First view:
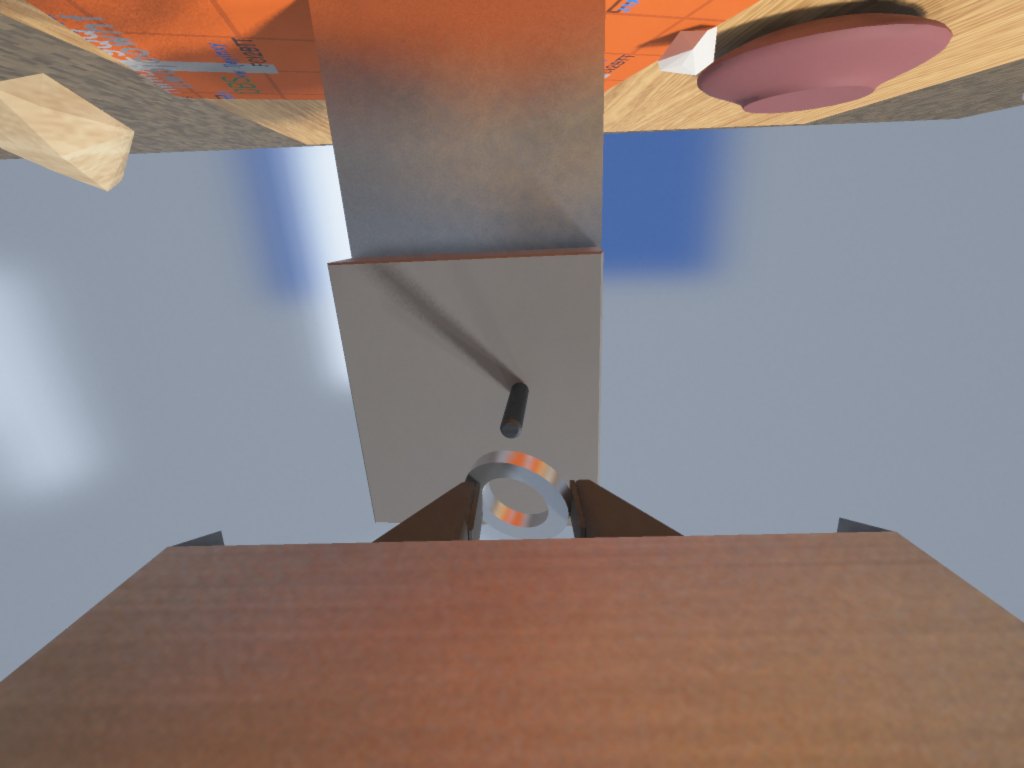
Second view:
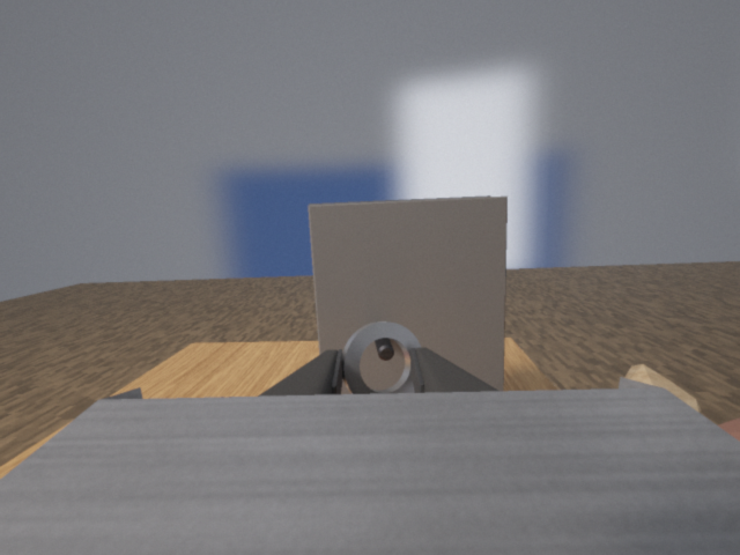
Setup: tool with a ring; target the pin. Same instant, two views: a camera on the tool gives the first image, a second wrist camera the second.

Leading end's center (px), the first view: (520, 490)
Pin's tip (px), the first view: (510, 429)
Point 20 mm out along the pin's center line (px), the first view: (502, 462)
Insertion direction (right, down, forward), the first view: [0.09, -0.35, 0.93]
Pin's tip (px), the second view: (386, 353)
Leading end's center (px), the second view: (380, 363)
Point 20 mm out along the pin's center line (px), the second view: (393, 375)
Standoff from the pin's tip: 23.4 mm
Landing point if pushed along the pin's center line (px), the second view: (374, 339)
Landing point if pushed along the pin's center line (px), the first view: (526, 448)
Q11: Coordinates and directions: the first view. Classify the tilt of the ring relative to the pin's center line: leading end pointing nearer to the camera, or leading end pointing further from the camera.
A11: Nearer
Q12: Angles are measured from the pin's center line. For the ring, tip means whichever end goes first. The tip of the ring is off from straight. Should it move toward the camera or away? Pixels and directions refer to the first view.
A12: away
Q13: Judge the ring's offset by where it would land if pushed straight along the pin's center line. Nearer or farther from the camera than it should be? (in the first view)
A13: farther
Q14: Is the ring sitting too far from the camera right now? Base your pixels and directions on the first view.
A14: Yes
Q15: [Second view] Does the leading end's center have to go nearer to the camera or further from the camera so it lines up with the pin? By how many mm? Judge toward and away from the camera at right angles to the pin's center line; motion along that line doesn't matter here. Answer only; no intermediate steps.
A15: Further, 7.5 mm
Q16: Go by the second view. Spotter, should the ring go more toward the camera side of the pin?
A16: No
